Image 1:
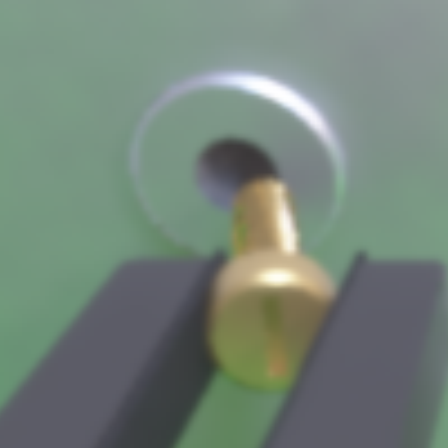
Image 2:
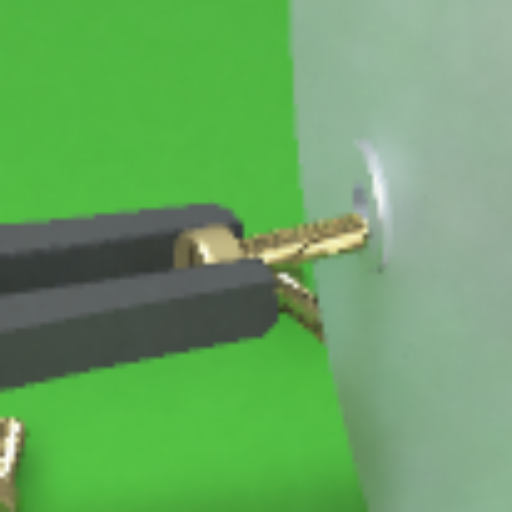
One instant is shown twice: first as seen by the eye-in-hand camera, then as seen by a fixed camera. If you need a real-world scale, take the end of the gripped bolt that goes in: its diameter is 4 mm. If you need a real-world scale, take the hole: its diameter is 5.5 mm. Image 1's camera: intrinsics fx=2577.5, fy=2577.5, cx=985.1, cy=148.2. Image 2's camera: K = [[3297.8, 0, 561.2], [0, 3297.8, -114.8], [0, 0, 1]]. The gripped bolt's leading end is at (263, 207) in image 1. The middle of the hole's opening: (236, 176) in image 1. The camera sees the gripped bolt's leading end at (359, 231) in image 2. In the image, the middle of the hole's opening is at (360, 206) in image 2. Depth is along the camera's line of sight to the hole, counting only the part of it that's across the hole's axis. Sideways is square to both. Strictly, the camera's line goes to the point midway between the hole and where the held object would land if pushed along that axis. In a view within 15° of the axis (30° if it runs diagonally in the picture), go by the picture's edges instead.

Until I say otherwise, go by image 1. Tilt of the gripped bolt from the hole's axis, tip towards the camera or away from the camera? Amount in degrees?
Away, 13°

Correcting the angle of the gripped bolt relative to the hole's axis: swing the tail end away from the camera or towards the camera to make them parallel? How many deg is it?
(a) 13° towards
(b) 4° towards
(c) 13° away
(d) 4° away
c

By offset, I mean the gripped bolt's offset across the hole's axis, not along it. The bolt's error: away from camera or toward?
Away from the camera.

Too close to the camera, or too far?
Too far.
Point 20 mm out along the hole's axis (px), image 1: (143, 324)
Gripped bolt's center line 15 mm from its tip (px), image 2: (236, 259)
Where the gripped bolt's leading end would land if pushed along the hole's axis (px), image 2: (365, 230)
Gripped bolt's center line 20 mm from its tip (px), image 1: (274, 332)
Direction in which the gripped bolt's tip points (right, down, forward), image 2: [0.79, -0.13, 0.60]
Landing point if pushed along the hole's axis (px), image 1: (266, 203)

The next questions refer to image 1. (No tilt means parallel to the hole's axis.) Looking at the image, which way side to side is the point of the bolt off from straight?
Left

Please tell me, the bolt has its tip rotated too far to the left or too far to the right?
Too far to the left.

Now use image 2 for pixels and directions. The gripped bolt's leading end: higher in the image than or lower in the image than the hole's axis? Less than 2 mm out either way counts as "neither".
Lower

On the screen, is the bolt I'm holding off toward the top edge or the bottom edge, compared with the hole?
bottom
